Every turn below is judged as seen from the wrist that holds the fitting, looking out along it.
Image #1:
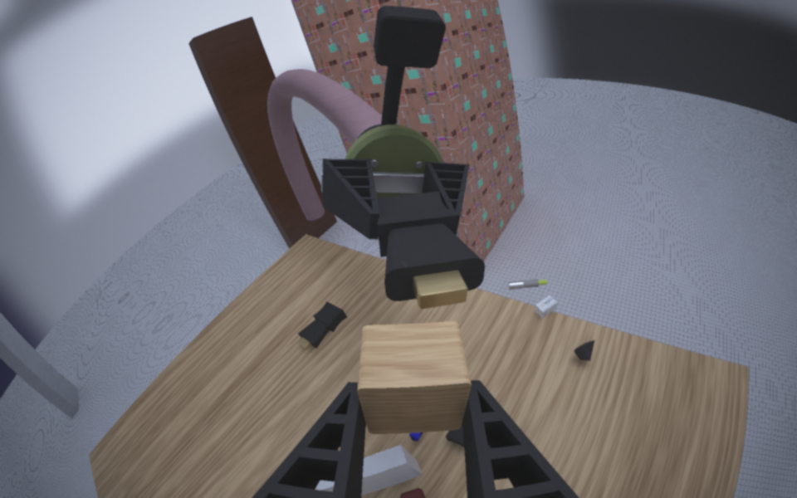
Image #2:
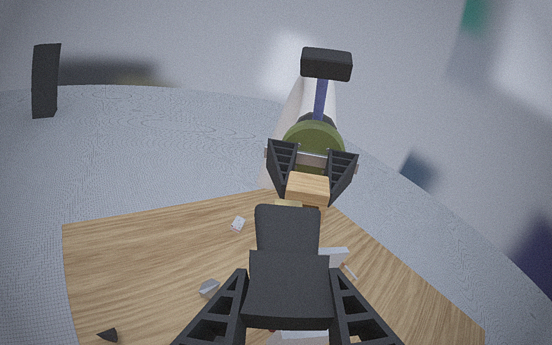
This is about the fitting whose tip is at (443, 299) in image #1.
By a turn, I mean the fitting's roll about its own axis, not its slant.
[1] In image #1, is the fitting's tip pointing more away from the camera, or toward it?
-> Toward
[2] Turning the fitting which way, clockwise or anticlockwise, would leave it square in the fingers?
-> Anticlockwise
